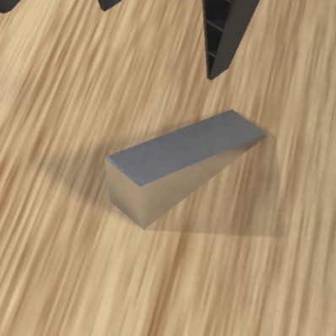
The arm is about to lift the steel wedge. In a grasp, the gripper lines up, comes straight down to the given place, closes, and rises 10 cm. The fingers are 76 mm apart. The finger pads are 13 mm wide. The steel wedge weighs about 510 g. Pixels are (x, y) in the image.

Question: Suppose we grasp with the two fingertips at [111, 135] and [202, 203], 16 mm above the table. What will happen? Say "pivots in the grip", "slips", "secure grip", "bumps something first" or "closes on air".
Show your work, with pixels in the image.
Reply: Way in: clear.
The fingers overlap it by 16 mm from their tips.
Width at the pads: 30 mm
Once gripped, the pads press on it head-on.
Weight: about 510 g
Center of mass: [172, 166], 10 mm horizontally from the middle of where it's gripped
The pads can hold that.
Answer: secure grip
